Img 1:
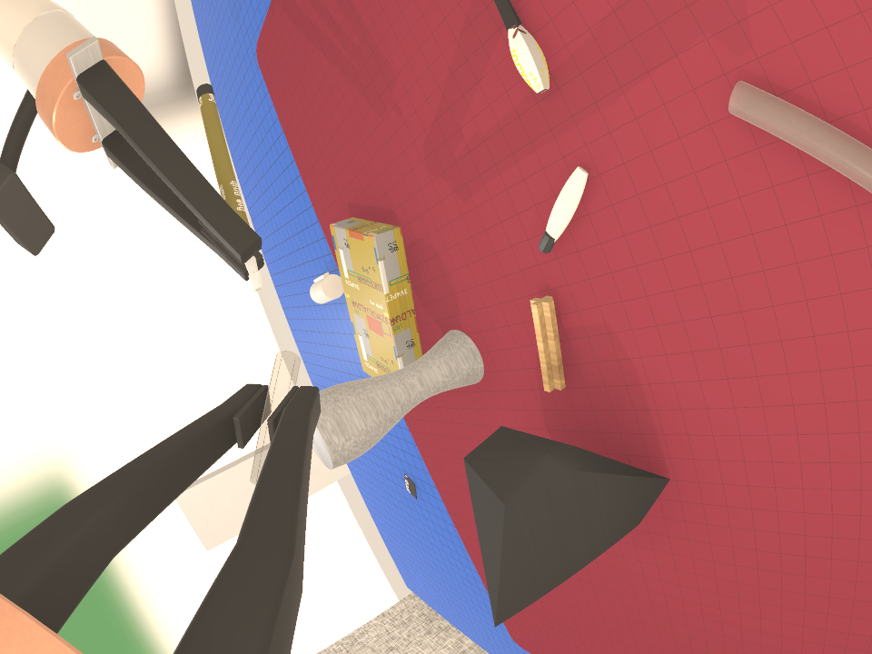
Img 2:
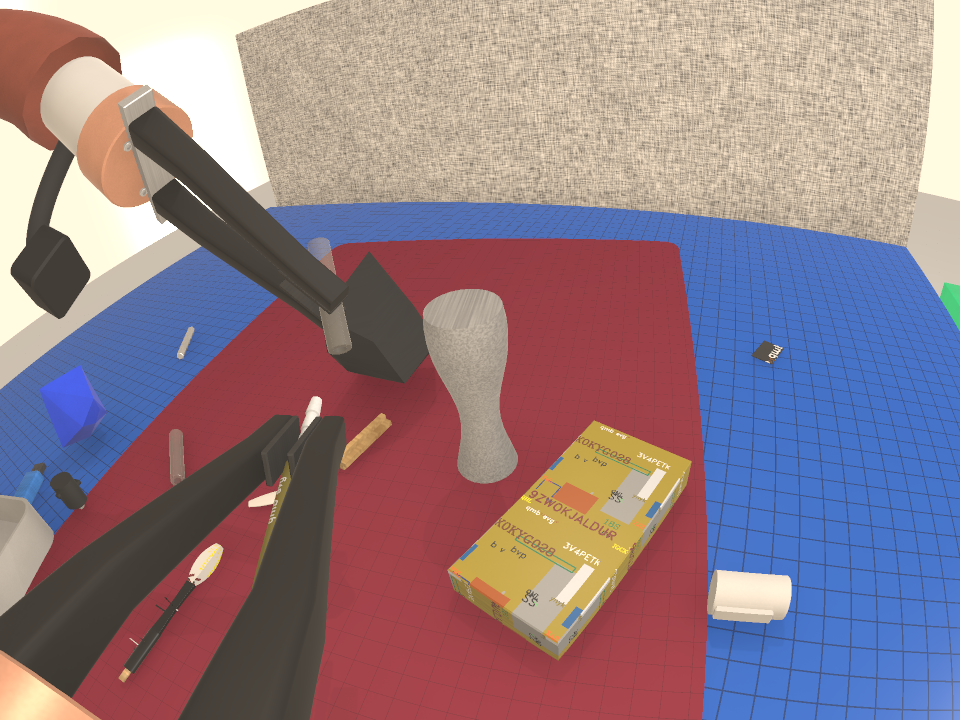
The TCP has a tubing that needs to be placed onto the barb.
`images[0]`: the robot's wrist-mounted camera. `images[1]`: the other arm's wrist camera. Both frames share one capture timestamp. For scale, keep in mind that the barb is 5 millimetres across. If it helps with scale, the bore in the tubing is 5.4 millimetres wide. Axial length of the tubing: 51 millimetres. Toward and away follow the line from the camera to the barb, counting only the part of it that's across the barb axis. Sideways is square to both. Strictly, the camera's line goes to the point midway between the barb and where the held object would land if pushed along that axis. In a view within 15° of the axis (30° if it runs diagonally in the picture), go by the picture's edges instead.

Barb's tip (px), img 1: (259,289)
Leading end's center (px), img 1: (288,357)
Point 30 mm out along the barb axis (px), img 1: (283,358)
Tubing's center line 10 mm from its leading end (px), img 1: (283,379)
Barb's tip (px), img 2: (316,400)
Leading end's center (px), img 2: (340,349)
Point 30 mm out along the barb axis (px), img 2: (334,344)
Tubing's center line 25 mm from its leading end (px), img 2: (328,294)
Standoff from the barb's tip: 29.8 mm
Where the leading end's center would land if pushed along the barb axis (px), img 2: (324,404)
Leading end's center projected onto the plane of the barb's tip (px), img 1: (264,289)
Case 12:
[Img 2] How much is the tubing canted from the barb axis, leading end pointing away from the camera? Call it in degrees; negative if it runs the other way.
22.0
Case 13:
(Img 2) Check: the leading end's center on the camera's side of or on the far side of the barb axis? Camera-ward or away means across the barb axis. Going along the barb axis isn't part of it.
Far side
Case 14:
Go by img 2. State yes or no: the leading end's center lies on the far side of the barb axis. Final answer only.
Yes
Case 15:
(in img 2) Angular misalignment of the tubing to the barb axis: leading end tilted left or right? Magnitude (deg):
27.9° right
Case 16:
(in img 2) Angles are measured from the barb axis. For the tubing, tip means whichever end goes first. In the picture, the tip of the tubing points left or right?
right
